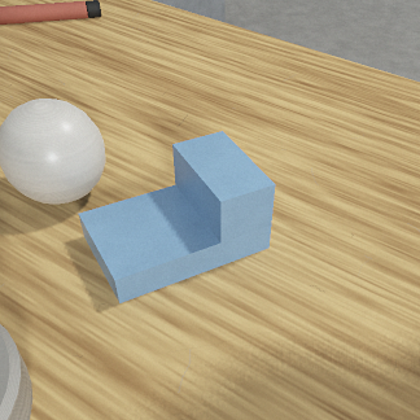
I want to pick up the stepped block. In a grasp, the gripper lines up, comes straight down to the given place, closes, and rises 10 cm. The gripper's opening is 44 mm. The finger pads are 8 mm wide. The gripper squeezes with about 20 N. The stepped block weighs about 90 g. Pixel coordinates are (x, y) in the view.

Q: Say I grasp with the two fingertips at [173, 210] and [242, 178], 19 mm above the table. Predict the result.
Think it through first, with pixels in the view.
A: Way in: clear.
The fingers overlap it by 21 mm from their tips.
Width at the pads: 29 mm
Once gripped, the pads press on it about 10° from head-on.
Weight: about 90 g
Center of mass: [192, 214], 18 mm horizontally from the middle of where it's gripped
The pads can hold that.
Answer: It's held firmly, and lifts cleanly.
